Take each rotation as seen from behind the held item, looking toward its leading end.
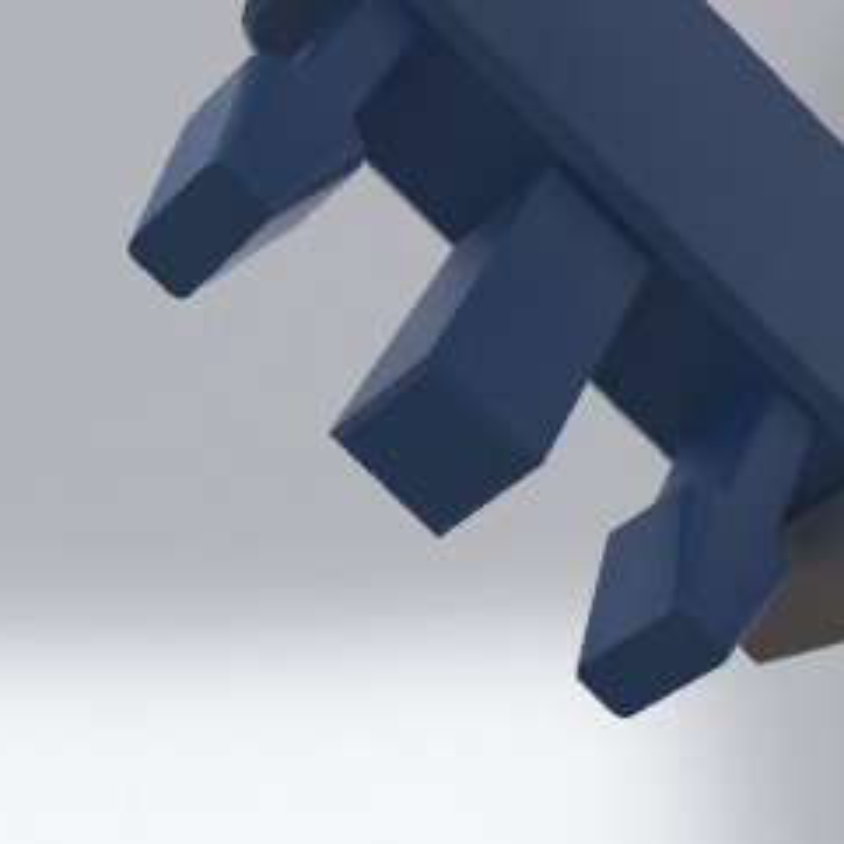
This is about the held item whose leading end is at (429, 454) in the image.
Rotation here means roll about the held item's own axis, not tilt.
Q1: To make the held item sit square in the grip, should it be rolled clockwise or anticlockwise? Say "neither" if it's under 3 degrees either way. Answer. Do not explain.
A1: Anticlockwise
